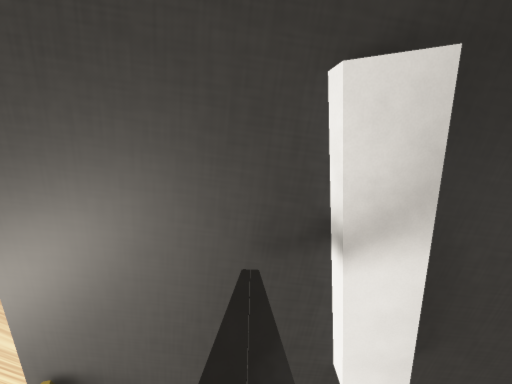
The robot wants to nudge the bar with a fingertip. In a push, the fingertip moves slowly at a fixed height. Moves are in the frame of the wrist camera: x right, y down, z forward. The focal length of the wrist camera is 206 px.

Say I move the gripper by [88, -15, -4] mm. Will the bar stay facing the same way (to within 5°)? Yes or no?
No
